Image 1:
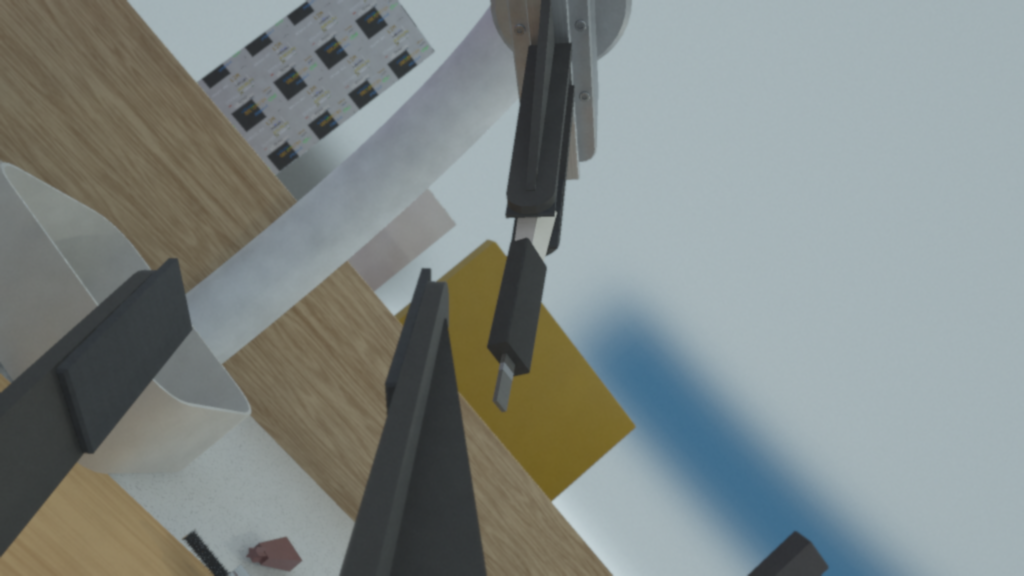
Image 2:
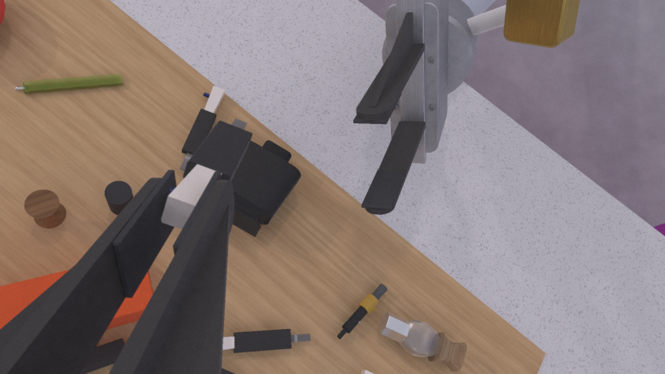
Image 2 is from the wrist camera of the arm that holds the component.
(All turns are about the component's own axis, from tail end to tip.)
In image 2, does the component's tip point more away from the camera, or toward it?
Away
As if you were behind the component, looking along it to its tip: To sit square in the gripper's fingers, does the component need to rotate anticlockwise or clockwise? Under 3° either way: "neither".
Anticlockwise
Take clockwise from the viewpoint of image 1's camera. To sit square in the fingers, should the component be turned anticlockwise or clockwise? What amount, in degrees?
Clockwise, 21°
